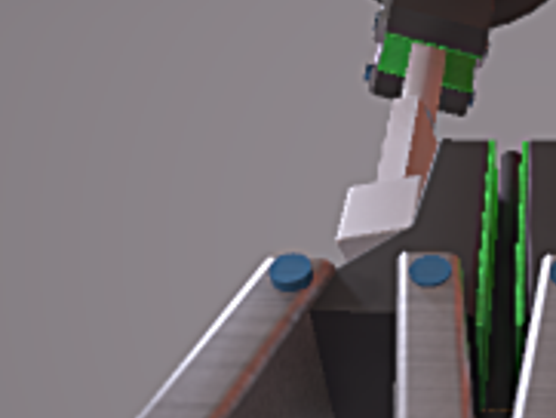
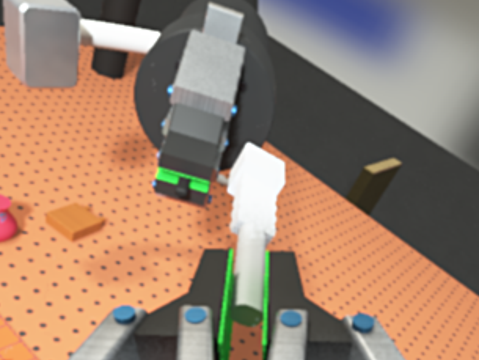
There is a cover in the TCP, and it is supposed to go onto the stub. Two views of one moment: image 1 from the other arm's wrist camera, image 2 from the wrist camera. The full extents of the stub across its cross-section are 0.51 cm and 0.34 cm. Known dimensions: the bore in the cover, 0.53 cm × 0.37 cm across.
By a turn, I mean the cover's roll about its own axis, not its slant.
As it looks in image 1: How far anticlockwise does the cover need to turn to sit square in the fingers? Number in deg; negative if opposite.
-29

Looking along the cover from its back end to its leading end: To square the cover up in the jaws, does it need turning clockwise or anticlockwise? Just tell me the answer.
anticlockwise

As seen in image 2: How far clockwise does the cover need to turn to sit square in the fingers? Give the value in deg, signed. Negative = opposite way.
-29

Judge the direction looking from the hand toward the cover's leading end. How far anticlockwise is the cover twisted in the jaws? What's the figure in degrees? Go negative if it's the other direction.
-29
